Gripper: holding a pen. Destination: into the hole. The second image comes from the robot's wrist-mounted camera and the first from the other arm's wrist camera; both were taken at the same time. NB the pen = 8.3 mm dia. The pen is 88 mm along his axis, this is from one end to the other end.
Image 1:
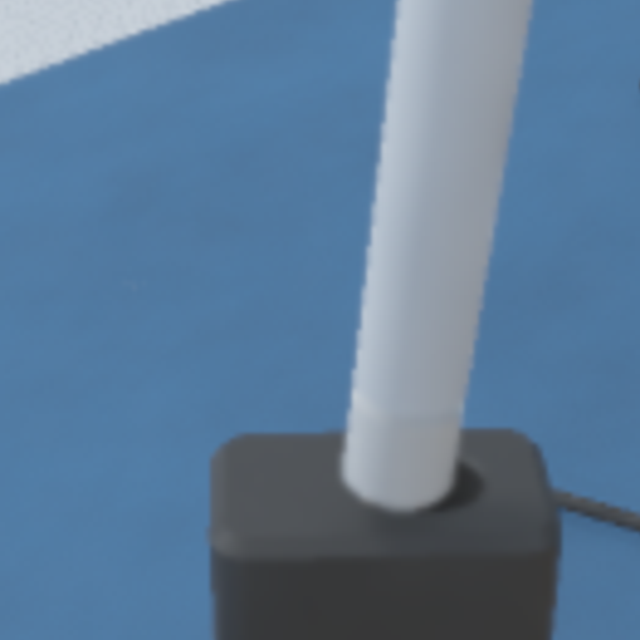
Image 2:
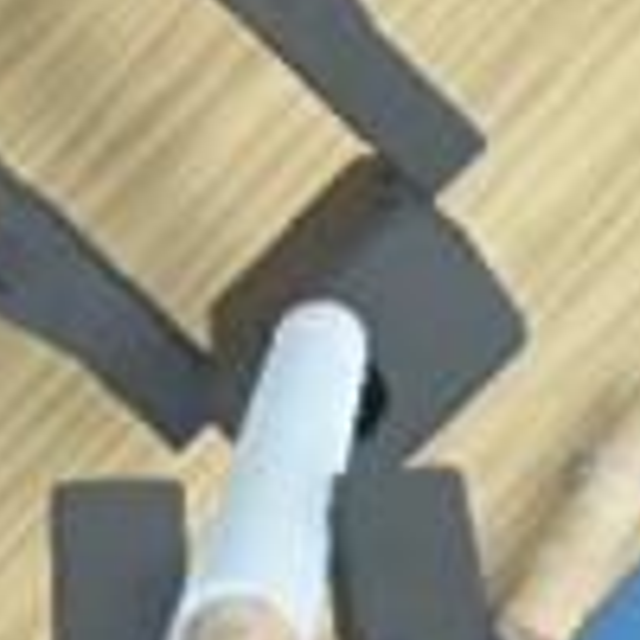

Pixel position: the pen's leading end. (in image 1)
[395, 485]

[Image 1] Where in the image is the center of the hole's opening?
[428, 479]

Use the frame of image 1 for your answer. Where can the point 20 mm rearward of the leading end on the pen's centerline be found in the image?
[430, 246]

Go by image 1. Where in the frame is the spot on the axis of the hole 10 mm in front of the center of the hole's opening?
[433, 366]

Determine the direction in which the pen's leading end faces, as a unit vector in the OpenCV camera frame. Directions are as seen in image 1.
[-0.08, 0.75, 0.66]

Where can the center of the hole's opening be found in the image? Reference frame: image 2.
[337, 400]

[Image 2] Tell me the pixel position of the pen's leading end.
[321, 344]

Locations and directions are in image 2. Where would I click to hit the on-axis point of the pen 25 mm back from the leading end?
[301, 415]

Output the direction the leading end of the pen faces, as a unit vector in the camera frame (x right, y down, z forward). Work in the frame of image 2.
[0.15, -0.27, 0.95]

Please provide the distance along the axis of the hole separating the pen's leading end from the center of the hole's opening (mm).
3 mm

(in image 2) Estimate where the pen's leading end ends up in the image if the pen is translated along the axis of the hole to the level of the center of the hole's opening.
[319, 338]

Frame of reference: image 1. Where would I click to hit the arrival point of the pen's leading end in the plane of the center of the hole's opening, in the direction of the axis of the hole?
[394, 516]

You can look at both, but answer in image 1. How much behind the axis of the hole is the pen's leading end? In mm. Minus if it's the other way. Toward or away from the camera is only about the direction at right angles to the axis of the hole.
-6

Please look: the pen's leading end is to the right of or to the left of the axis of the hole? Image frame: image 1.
left

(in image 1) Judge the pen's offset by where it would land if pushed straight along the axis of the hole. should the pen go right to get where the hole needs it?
yes

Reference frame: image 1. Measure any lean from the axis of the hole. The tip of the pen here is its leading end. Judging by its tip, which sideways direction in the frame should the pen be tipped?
Right

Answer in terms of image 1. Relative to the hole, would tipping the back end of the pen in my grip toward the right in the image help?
No

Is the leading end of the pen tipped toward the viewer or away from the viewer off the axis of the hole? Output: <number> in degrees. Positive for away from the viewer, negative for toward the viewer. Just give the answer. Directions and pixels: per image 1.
+3

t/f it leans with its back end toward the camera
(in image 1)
true
